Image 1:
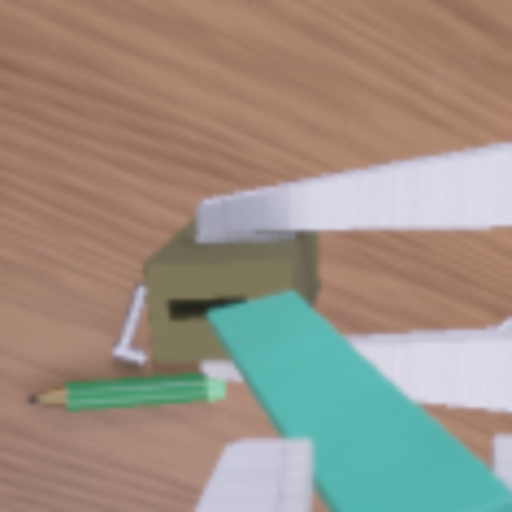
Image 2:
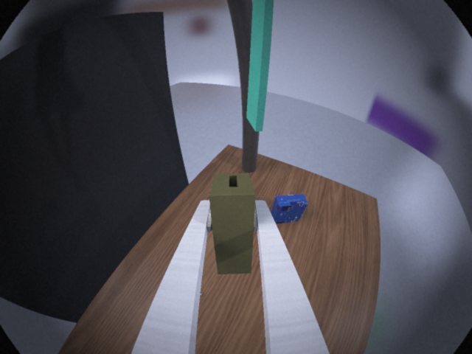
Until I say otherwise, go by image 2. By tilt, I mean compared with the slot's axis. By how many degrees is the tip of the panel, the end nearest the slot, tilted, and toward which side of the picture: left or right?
3° to the left

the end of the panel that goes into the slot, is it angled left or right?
left

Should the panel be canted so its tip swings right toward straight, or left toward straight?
Right

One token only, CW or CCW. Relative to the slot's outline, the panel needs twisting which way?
CW

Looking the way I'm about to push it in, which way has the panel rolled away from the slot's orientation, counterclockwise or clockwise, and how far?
Counterclockwise, 8°.

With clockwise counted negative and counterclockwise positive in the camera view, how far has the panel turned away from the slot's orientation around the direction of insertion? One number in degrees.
+8°

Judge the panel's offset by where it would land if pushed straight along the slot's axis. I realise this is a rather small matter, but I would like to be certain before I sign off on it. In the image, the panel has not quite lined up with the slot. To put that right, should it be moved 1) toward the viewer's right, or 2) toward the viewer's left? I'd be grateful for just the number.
2

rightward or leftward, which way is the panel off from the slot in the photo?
rightward

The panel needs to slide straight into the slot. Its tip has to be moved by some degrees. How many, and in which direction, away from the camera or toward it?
20 degrees, toward the camera.

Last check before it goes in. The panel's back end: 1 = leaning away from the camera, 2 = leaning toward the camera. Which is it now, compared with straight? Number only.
2

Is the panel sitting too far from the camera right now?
No

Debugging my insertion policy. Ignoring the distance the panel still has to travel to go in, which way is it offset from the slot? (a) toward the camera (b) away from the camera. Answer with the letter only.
a

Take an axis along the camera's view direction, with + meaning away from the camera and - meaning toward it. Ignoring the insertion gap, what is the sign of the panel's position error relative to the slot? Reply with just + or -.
-

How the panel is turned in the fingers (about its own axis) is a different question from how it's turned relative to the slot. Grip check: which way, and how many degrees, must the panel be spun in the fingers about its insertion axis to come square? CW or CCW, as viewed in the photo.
CW 8°
